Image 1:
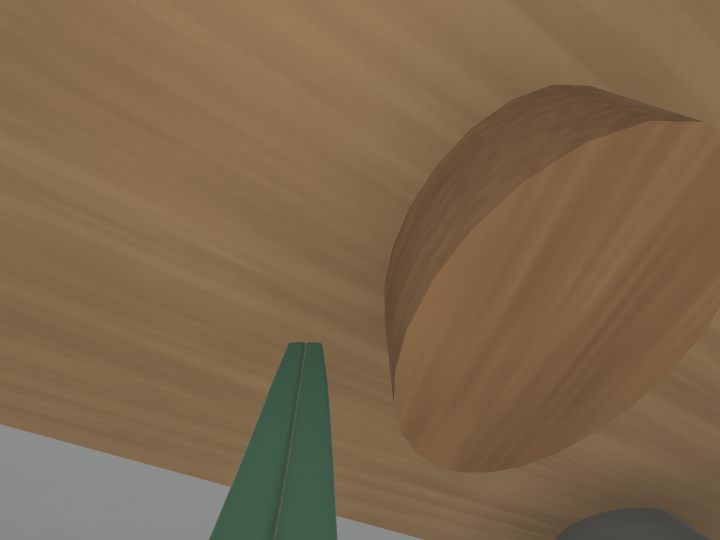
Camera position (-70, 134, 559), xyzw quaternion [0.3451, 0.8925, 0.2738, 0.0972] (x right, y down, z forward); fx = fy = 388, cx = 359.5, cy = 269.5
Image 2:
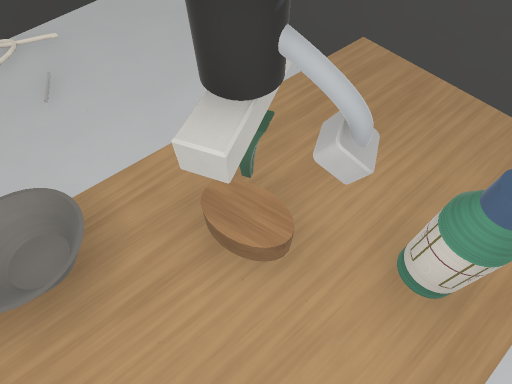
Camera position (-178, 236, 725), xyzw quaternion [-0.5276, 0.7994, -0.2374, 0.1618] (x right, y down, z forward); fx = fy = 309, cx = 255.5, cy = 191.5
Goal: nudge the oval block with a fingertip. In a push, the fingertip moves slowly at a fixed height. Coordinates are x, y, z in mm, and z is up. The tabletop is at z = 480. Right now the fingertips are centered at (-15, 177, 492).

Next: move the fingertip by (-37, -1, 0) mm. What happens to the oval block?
It slides, and turns clockwise by about 15° (seen from above).
